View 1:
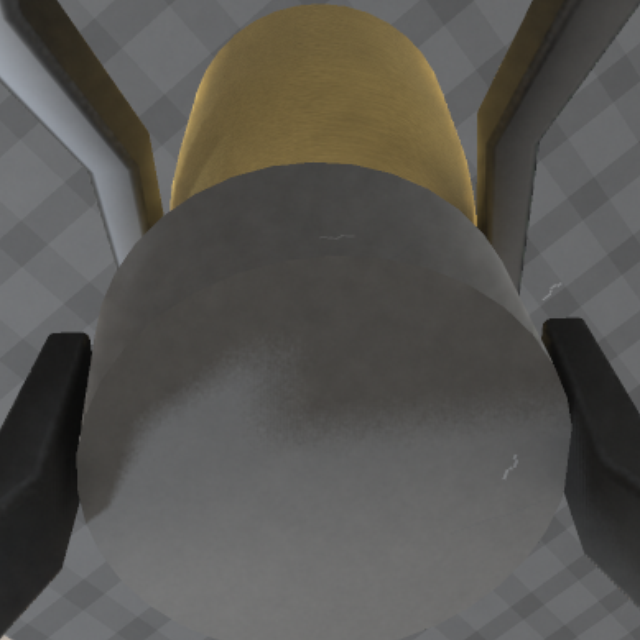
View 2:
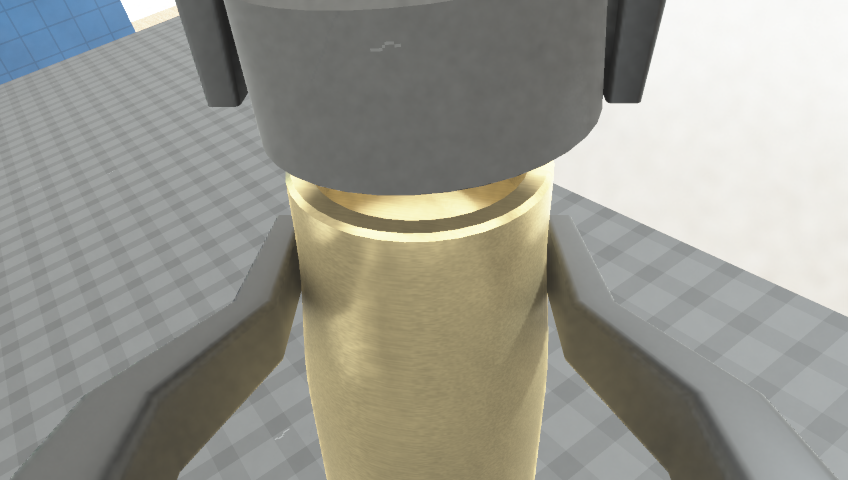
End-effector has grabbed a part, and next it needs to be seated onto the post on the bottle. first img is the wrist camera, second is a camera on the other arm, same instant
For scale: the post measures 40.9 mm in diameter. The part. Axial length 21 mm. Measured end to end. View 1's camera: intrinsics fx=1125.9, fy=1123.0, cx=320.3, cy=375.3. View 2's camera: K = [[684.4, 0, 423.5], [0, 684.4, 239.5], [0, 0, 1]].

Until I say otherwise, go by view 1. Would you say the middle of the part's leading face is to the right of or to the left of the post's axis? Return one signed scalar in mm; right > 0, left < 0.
-1.9

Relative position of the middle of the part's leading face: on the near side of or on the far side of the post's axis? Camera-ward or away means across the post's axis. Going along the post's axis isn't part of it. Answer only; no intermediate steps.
near side

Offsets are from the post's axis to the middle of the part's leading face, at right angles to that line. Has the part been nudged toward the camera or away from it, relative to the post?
Toward it

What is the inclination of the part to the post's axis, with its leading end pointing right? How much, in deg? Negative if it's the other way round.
-4

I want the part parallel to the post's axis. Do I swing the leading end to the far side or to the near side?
far side

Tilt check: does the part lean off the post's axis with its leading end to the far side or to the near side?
near side
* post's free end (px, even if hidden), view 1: [326, 347]
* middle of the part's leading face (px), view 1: [310, 361]
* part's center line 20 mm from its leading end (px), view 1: [327, 472]
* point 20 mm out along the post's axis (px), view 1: [330, 440]
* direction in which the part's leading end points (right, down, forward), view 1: [-0.09, -0.54, 0.84]
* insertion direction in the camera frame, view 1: [-0.01, -0.51, 0.86]
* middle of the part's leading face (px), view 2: [429, 108]
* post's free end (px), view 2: [419, 155]
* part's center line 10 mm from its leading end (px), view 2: [421, 37]
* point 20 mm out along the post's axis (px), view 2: [414, 27]
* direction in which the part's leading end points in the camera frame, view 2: [0.10, 0.82, 0.57]
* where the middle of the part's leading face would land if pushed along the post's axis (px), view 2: [430, 169]
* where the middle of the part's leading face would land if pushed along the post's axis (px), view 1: [309, 319]
